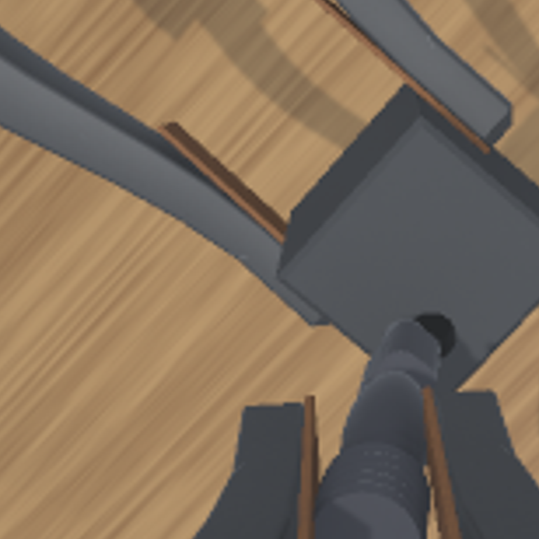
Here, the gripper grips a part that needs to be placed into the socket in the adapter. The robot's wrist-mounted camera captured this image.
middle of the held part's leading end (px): x=406, y=341
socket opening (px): x=431, y=336
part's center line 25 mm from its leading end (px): x=392, y=408
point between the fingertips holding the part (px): x=370, y=427
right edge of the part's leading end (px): x=430, y=339
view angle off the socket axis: 19.7°
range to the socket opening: 18.7 cm
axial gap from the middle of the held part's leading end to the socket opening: 1 mm
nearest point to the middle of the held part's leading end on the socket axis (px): x=431, y=339
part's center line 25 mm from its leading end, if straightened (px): x=412, y=410
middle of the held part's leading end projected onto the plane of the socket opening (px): x=405, y=338
